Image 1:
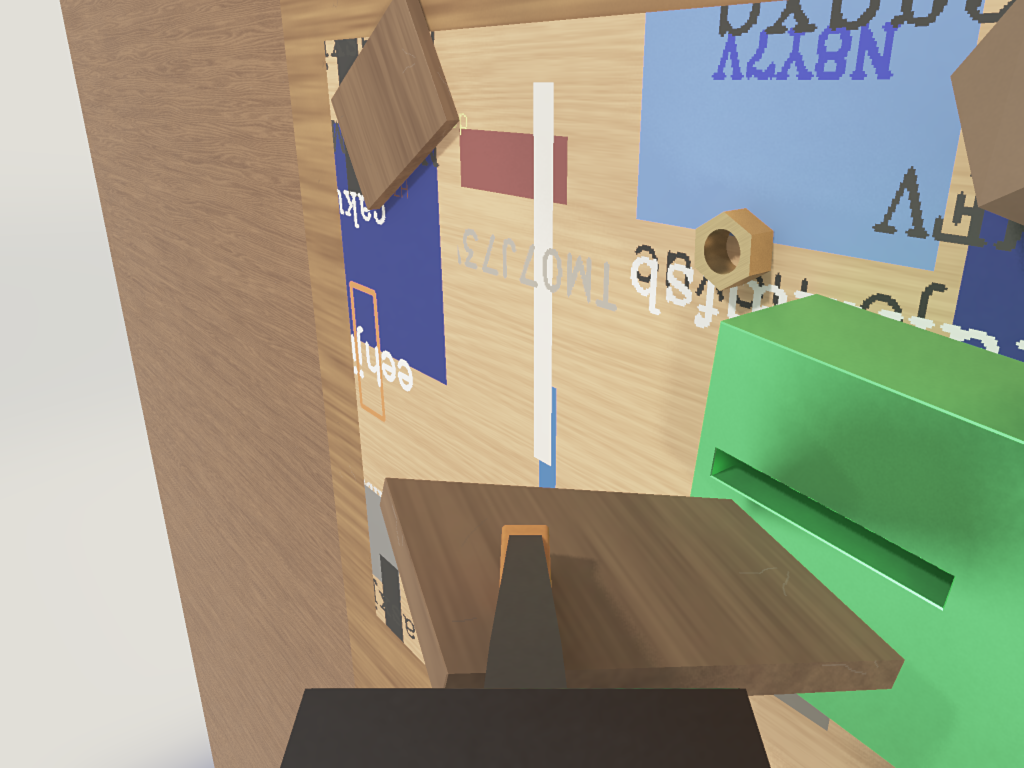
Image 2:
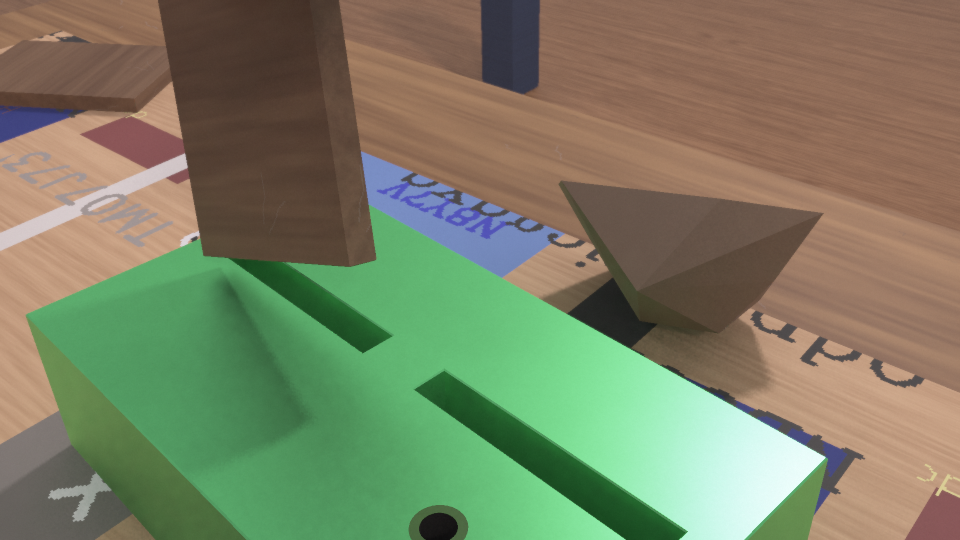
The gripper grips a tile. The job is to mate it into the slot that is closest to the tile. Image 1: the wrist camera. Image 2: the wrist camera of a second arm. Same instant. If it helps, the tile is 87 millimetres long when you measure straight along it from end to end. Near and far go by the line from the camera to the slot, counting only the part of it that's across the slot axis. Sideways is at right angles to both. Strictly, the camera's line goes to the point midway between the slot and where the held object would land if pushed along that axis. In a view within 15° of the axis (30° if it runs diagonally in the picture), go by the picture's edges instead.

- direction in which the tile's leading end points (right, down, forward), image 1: [0.92, 0.10, 0.37]
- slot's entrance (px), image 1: [817, 520]
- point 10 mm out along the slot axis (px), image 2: [290, 251]
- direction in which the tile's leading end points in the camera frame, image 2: [0.12, 0.98, 0.18]
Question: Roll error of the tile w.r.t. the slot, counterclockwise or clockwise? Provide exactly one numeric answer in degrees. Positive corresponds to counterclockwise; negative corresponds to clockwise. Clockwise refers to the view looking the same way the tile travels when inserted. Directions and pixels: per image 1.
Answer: 1.5
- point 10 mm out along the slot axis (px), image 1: [791, 534]
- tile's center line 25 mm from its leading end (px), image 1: [703, 578]
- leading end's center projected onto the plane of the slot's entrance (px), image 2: [290, 310]
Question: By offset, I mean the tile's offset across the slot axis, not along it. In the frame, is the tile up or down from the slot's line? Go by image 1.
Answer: It's down from the line in the frame.
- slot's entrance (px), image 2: [296, 287]
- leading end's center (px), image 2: [282, 258]
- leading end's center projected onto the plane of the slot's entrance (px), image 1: [837, 557]
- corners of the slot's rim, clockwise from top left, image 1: [716, 448], [954, 576], [942, 608], [710, 475]
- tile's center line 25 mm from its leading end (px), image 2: [263, 143]
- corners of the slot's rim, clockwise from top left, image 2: [212, 245], [240, 233], [392, 335], [362, 352]
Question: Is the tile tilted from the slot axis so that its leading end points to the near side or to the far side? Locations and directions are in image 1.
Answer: near side
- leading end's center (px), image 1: [800, 580]
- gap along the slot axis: 14.1 mm
